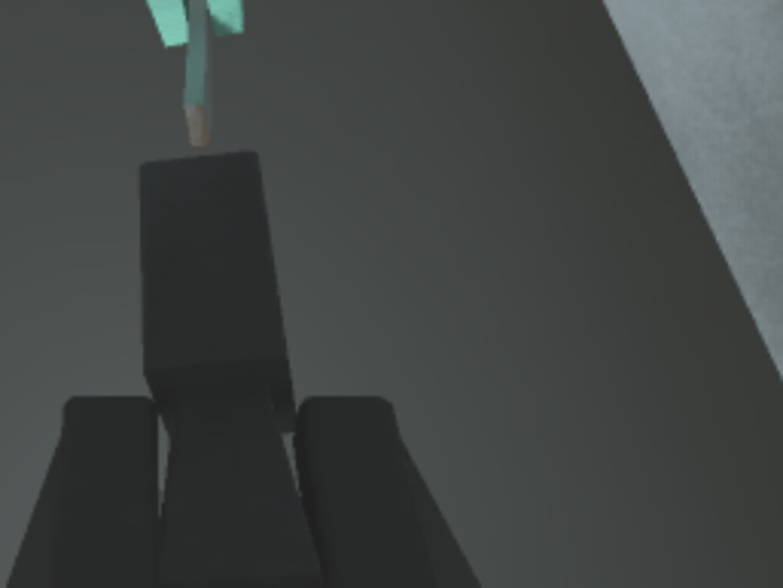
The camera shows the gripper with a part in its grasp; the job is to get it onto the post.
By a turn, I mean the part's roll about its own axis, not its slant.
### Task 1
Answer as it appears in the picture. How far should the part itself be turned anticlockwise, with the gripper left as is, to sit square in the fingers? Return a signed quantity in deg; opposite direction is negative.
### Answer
-9
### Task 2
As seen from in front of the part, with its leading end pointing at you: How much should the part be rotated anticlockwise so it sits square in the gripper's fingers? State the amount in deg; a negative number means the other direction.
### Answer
+9
